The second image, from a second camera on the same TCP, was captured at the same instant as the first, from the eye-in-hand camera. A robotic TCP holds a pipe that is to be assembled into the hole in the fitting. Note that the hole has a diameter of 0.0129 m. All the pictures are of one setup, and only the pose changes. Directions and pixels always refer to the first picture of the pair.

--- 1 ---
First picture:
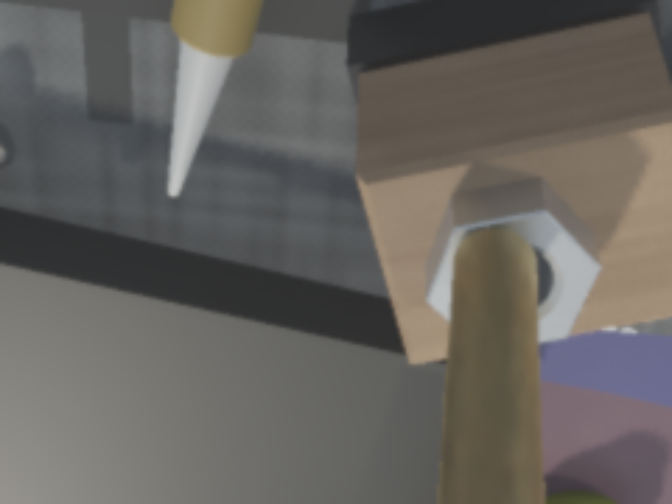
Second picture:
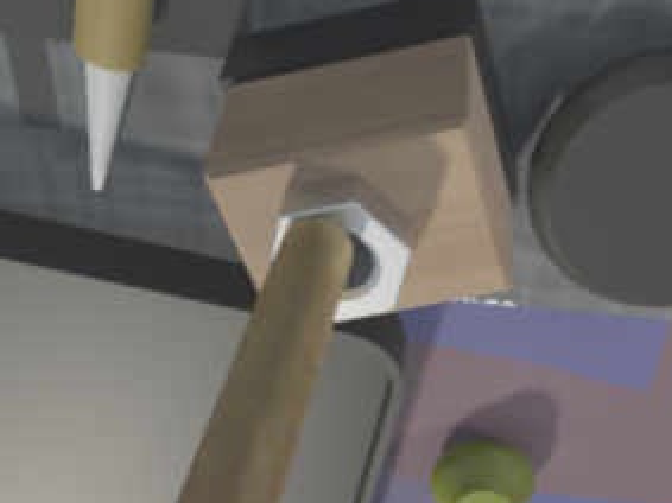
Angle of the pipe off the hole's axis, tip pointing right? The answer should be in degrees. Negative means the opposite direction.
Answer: 3
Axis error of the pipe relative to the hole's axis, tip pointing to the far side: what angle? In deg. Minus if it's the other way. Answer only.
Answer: 5
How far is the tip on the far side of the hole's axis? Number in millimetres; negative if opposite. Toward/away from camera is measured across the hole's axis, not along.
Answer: -4.9
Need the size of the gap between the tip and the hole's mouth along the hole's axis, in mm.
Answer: 1.2

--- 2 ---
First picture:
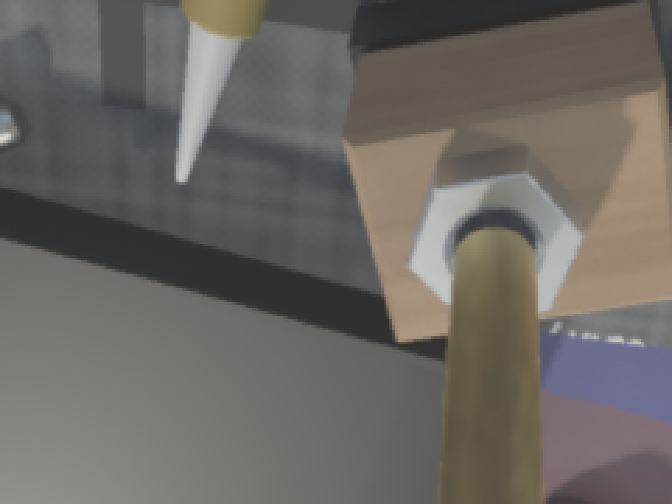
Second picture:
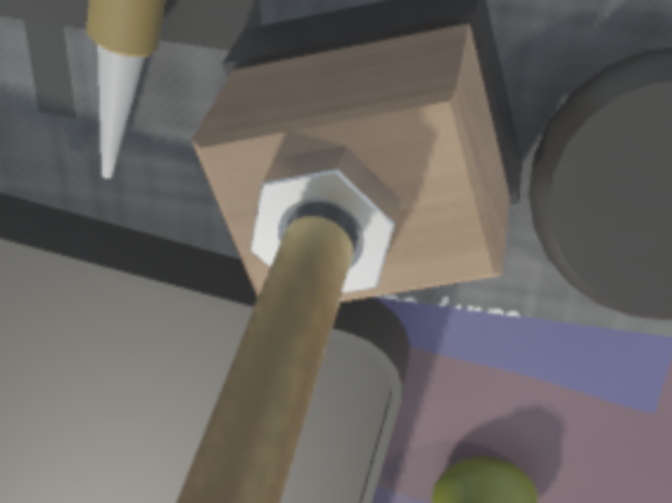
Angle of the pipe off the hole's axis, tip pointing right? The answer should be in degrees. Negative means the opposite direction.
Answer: 0
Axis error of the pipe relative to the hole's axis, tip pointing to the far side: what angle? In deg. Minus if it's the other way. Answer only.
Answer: 0
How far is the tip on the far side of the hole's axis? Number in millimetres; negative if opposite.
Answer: 0.0
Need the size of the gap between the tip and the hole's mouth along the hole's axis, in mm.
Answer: 3.9

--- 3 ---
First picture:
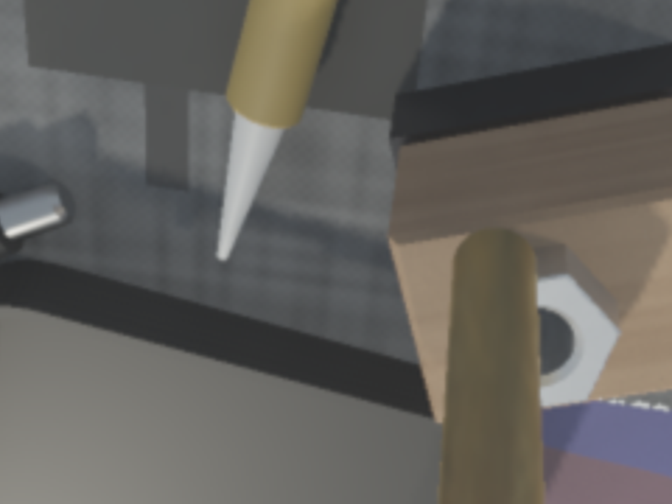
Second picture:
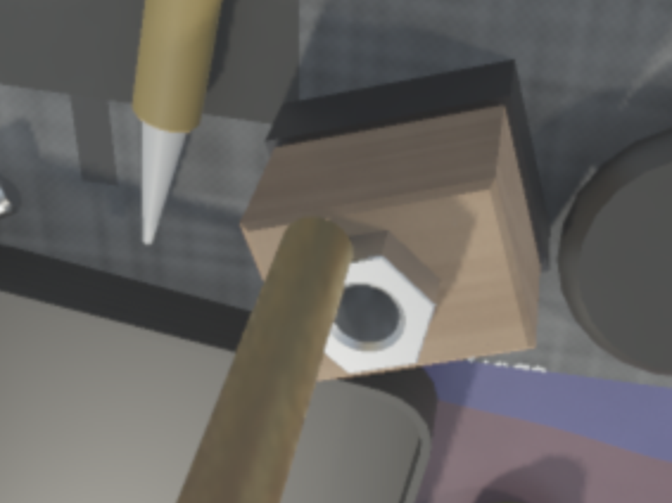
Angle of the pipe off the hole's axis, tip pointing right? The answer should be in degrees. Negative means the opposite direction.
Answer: 0
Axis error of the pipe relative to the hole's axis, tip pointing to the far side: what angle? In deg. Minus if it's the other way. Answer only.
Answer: 0
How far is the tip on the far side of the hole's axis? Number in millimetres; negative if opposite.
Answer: -15.1
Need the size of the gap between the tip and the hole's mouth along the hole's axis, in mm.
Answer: 1.0
